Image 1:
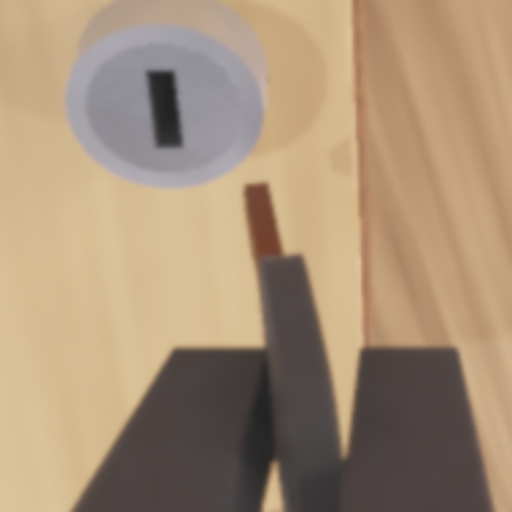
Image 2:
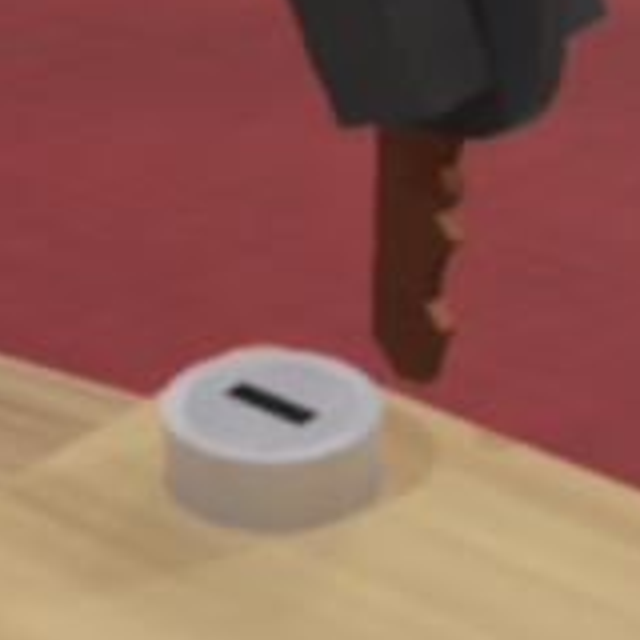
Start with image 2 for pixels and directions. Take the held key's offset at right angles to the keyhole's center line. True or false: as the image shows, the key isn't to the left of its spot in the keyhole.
True
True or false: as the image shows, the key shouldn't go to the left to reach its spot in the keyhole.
False
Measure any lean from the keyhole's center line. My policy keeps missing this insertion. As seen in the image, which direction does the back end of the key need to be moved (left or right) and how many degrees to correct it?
Left, 2.9 degrees
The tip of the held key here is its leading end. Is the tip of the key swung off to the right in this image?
No.
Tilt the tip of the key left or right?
Right
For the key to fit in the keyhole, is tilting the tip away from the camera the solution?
Yes
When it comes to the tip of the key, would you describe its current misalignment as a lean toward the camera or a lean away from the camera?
Toward
